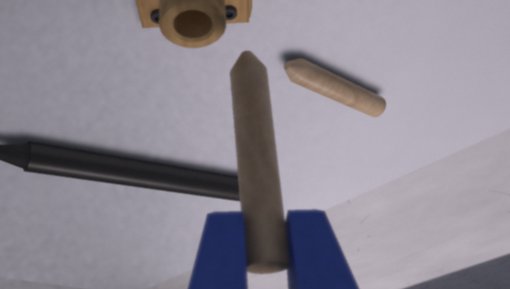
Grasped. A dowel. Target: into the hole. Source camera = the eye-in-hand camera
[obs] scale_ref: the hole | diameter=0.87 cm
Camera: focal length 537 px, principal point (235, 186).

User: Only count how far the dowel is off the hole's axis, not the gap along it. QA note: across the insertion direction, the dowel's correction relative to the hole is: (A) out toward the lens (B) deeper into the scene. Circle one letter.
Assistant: A
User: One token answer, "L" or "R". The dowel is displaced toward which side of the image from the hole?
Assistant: R
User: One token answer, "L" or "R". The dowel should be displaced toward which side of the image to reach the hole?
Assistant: L
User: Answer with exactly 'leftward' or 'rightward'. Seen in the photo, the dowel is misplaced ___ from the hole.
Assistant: rightward
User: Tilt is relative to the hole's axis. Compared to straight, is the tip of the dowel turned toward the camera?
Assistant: Yes
